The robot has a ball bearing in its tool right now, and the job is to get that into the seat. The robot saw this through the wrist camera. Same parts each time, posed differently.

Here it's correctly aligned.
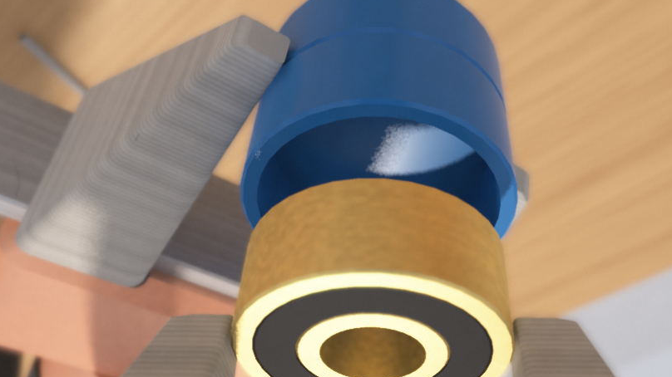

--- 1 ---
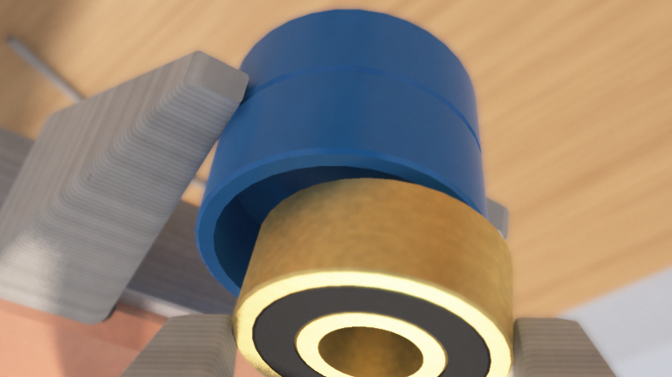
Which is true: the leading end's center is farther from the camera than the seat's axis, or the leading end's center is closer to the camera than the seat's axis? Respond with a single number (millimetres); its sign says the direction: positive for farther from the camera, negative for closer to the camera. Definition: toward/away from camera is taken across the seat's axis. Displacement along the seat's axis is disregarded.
-0.3
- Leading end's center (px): [383, 268]
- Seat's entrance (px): [344, 257]
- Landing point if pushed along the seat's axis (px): [384, 257]

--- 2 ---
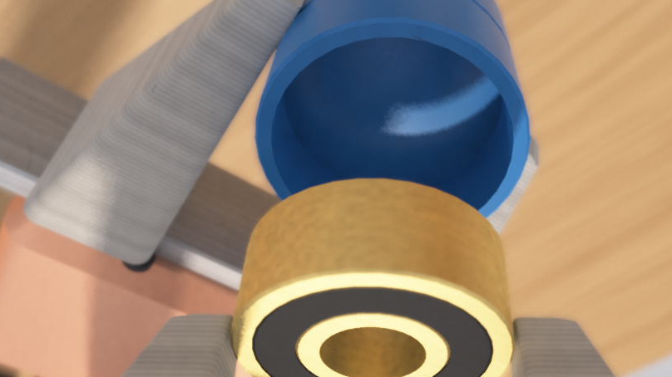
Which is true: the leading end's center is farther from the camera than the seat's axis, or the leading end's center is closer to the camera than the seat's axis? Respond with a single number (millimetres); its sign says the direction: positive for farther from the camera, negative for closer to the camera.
6.3
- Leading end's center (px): [376, 268]
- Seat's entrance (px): [392, 150]
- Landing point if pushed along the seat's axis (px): [380, 193]

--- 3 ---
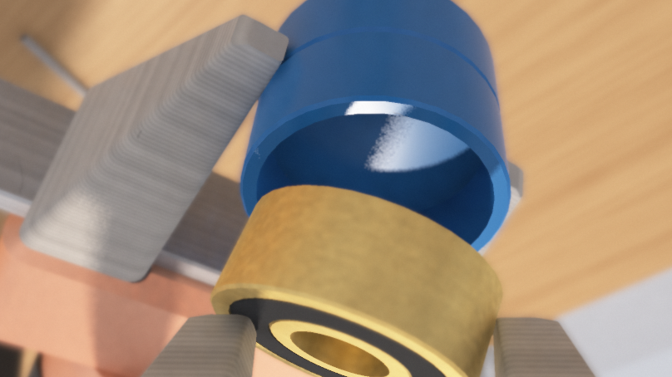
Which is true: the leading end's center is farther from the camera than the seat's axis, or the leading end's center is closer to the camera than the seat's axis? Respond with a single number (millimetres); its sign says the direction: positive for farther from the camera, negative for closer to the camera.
-2.5
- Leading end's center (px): [375, 262]
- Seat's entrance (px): [375, 205]
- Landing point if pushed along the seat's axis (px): [378, 190]

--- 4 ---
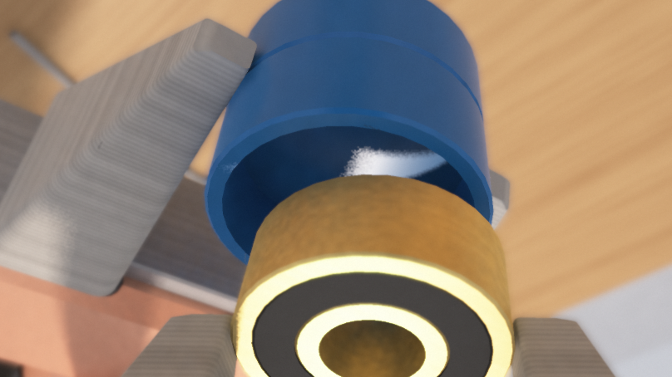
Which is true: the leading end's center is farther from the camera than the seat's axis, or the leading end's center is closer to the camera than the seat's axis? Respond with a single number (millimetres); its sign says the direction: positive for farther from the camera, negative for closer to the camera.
1.9
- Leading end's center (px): [378, 273]
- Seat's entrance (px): [349, 221]
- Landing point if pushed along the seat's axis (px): [380, 234]

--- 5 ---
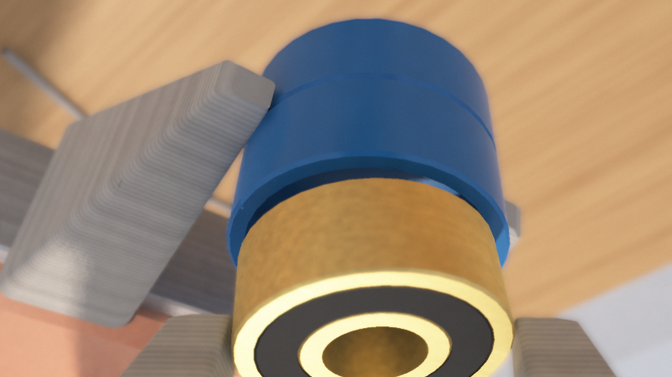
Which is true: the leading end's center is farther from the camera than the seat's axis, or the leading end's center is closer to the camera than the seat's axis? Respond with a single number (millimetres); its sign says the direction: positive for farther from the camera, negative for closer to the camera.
-2.2
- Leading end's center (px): [368, 268]
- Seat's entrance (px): [369, 255]
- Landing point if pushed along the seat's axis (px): [369, 243]

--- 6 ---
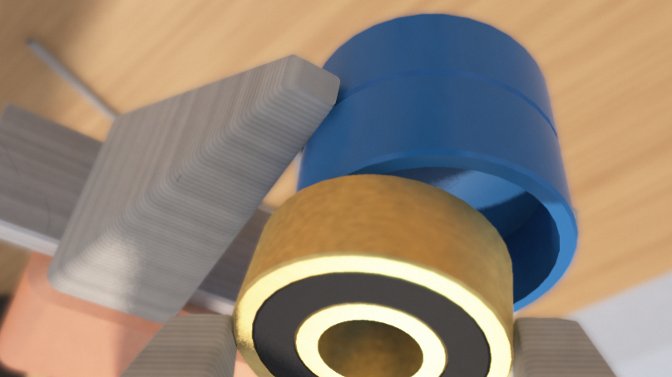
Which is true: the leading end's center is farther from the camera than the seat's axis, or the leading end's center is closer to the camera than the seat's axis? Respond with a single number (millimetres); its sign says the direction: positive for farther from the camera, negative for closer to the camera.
-0.4
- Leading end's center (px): [384, 273]
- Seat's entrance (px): [432, 256]
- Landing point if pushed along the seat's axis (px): [384, 253]

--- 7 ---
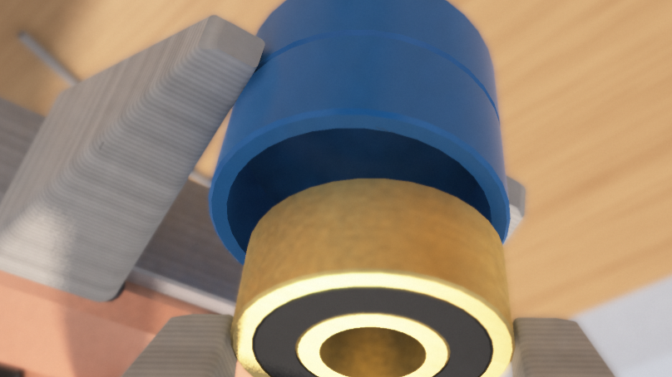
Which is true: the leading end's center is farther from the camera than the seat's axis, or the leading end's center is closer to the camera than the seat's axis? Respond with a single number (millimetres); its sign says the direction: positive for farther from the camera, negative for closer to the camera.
3.1
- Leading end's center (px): [376, 268]
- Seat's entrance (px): [359, 227]
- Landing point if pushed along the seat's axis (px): [377, 247]
